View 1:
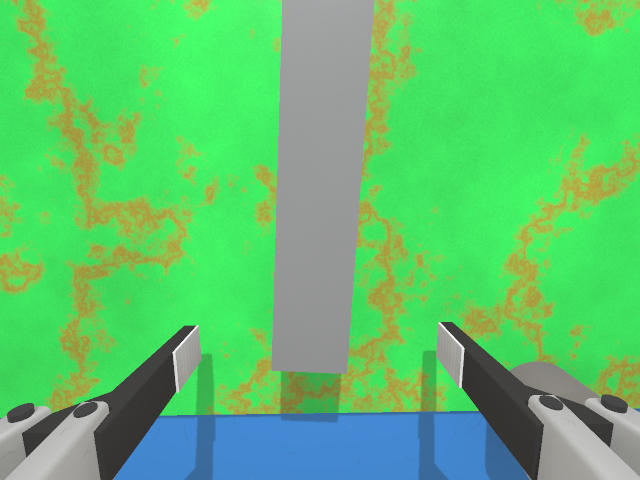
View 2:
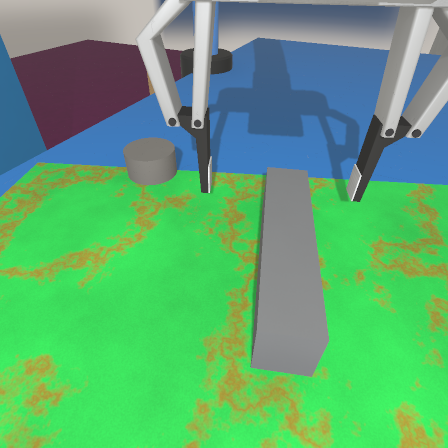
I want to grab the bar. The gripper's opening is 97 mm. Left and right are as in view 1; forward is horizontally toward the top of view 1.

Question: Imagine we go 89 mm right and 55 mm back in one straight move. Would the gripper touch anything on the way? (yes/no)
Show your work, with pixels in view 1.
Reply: Path of the gripper's tip: (318, 341) to (520, 456)
Height above the table: 15 mm to 15 mm
After 38 mm, a finger hits the cylinder at (526, 401).
Answer: yes
